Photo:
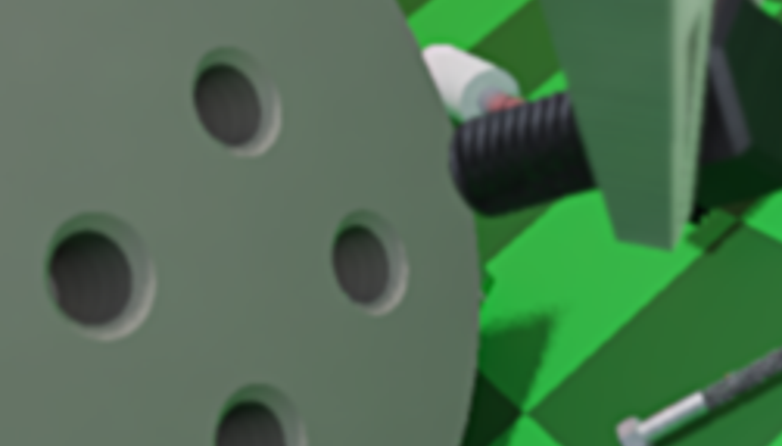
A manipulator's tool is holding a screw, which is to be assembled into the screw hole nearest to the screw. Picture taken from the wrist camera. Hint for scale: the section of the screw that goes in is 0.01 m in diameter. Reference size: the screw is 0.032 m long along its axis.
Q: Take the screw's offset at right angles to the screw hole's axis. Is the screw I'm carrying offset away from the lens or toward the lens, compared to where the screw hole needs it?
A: It's offset toward the lens.
